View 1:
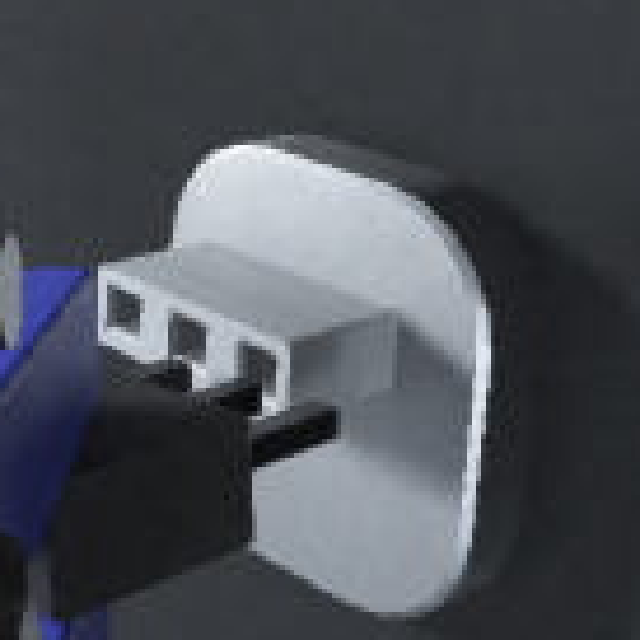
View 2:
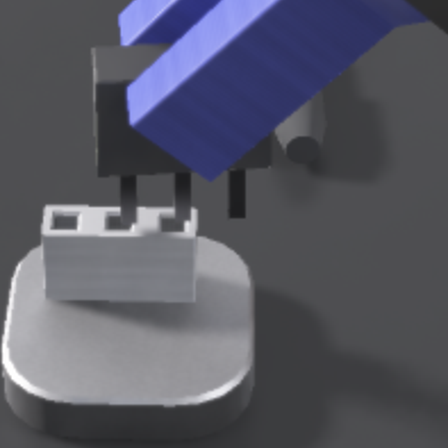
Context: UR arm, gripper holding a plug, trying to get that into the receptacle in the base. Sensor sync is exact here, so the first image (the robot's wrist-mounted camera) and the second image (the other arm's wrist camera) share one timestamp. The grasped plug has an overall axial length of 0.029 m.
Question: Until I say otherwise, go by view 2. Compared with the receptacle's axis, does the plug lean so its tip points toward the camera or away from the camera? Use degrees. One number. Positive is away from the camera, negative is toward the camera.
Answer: 1
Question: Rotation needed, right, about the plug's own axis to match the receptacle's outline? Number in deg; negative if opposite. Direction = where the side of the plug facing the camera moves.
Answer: -6
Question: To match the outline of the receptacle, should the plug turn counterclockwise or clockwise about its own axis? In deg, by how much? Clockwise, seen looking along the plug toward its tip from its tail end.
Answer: clockwise, 6 degrees
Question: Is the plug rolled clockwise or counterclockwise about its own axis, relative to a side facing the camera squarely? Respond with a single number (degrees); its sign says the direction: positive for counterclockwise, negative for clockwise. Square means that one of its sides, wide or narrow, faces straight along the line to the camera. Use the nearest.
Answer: 5
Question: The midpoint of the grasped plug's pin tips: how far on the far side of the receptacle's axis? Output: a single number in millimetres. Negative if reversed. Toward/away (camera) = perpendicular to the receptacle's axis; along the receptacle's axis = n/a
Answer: -1.4
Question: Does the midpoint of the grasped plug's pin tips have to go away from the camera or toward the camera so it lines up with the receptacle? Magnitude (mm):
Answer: away, 1.4 mm
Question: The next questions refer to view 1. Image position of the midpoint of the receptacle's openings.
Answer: (187, 341)
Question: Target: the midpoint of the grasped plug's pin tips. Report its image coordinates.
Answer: (249, 395)
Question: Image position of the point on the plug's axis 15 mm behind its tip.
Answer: (97, 447)
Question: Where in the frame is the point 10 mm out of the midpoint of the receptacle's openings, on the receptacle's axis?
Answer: (91, 369)
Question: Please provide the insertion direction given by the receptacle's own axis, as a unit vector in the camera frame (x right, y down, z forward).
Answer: [0.73, -0.15, 0.66]
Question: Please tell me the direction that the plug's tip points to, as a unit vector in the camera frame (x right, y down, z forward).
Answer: [0.74, -0.16, 0.66]
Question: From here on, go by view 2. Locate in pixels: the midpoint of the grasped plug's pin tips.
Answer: (182, 216)
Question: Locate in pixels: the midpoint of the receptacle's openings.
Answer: (119, 221)
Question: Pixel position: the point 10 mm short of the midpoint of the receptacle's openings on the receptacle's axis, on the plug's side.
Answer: (118, 168)
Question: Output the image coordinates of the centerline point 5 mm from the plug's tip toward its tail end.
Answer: (182, 190)
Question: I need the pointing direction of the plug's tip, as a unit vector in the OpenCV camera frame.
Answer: [0.00, 0.85, 0.53]
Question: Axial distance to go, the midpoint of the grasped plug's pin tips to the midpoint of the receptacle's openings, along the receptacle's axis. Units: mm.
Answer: 2.0 mm
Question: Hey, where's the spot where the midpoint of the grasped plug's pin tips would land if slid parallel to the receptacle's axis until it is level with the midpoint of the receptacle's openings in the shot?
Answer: (182, 226)
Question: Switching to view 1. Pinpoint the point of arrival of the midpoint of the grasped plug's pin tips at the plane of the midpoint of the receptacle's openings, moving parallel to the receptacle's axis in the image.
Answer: (268, 389)
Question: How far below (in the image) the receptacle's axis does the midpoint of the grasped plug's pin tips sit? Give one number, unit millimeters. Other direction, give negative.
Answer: 5.5
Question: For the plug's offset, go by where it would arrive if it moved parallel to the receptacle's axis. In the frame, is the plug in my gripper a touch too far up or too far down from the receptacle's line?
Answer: down
